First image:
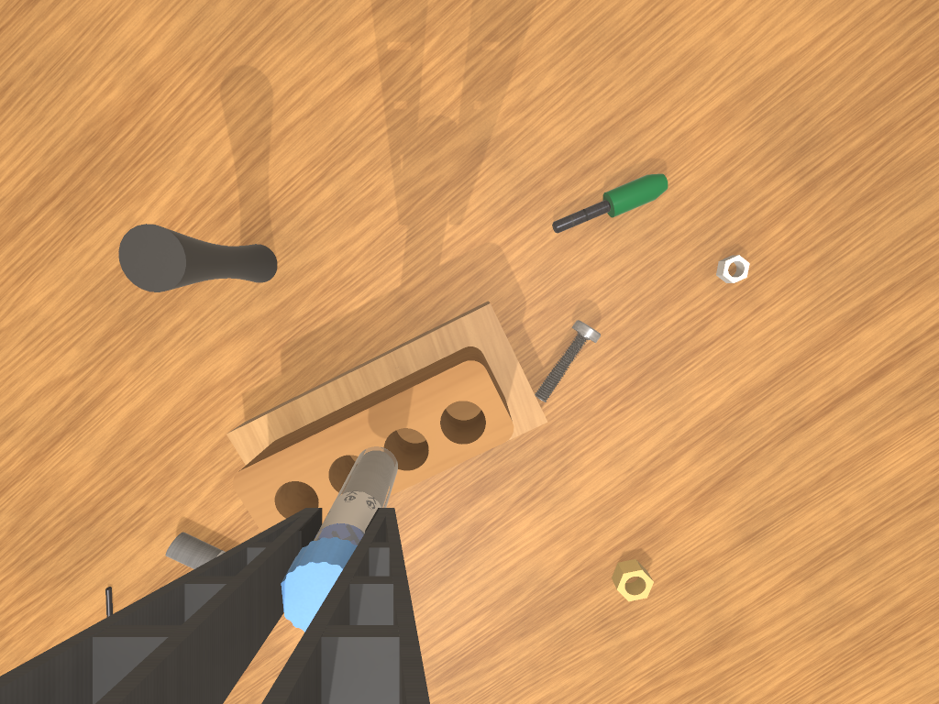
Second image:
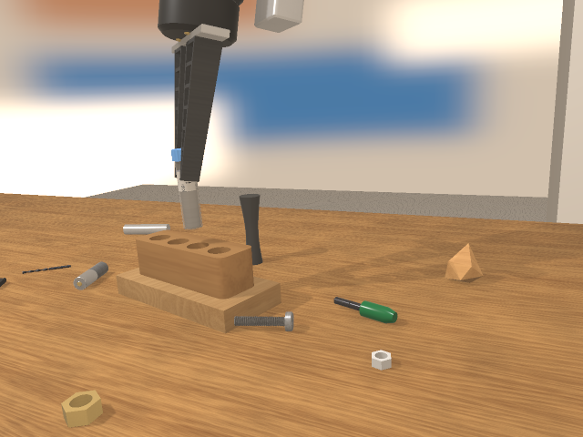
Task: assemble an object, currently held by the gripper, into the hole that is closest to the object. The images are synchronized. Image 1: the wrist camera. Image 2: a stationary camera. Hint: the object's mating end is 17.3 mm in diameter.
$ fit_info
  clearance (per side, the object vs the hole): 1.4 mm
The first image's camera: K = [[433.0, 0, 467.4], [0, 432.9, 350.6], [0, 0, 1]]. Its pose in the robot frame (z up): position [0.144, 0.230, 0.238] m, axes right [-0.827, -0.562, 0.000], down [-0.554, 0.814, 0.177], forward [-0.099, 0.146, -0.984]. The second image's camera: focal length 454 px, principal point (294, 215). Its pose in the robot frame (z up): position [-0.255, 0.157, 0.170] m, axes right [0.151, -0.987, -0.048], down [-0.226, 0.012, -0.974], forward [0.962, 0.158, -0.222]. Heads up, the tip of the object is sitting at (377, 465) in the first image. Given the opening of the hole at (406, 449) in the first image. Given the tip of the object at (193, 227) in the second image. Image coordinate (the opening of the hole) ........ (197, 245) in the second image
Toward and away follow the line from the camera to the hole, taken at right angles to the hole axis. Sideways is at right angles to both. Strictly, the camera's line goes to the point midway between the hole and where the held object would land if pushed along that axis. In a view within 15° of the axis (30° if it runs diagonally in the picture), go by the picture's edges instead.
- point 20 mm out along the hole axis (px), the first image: (399, 469)
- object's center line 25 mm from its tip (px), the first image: (364, 497)
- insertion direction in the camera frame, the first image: [0.00, -0.18, 0.98]
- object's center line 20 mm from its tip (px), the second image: (190, 206)
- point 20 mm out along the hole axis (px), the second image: (195, 224)
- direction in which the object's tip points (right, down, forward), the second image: [0.07, 0.97, 0.25]
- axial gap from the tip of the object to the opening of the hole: 15.0 mm
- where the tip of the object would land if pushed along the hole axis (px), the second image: (194, 243)
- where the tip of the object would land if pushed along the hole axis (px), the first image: (384, 450)

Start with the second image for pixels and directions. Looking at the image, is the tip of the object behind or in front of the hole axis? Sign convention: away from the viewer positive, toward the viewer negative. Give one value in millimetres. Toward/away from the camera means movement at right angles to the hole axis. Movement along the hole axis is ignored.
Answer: 9.6

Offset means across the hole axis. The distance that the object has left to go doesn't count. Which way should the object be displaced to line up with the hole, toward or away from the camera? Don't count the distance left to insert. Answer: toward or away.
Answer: toward

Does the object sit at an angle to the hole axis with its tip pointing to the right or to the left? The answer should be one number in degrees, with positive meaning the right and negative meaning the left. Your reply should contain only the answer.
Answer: 1

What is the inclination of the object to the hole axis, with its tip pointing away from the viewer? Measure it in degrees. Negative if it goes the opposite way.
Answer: 1

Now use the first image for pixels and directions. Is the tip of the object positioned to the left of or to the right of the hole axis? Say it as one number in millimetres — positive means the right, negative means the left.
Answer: -8.9

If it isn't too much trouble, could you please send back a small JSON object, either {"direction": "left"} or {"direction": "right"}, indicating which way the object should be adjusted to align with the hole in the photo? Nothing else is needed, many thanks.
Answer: {"direction": "right"}
